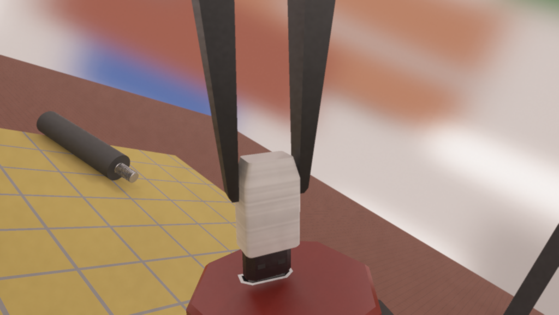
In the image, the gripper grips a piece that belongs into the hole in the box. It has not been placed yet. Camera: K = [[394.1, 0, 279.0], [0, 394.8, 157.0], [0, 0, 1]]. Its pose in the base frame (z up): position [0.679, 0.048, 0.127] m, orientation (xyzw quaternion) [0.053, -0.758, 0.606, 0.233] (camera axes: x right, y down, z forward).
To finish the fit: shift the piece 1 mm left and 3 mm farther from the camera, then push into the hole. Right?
Not yet. Roll the piece 7° clockwise, as seen from its tail end. Then make that move, and slide it straight in.
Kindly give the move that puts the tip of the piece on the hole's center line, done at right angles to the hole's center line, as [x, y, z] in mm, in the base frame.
[0.2, -3.0, 0.0]
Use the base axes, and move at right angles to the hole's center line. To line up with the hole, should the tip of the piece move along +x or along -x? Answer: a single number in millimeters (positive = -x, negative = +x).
0
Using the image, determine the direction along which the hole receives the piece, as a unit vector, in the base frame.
[-0.46, -0.01, -0.89]
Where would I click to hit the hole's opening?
(266, 275)
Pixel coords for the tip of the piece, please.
(268, 273)
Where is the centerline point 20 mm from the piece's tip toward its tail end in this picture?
(267, 209)
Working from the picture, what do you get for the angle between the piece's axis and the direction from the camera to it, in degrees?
58
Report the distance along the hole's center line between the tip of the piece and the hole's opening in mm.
3 mm
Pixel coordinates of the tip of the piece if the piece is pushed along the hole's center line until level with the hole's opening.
(268, 280)
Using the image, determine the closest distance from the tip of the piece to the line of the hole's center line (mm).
3
